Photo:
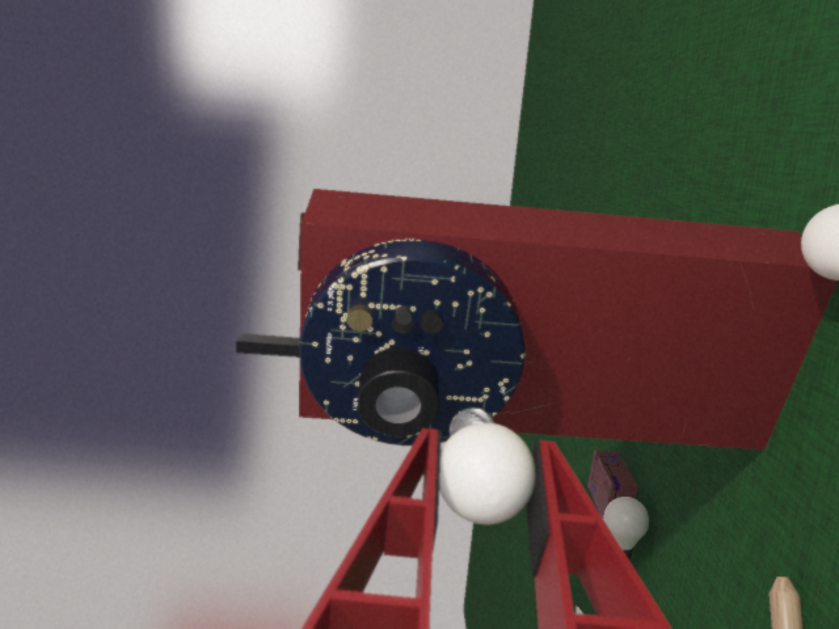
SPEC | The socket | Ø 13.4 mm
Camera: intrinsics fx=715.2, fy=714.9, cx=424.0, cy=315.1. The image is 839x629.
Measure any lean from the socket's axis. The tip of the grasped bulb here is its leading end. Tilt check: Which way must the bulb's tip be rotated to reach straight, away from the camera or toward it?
The tip must be rotated 16° toward the camera.
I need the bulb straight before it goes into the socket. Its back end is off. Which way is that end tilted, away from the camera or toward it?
Toward the camera.
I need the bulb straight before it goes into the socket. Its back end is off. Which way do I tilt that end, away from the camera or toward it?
Away from the camera.
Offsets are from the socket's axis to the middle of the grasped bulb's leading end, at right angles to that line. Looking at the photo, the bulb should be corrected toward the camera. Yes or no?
No
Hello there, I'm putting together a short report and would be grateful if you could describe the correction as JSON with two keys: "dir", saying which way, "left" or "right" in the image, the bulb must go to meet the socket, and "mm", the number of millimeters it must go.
{"dir": "left", "mm": 20}
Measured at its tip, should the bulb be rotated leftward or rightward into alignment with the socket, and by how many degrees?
Rightward, 3°
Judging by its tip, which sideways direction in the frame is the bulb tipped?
Left
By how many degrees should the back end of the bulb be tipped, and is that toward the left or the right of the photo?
3°, toward the left.
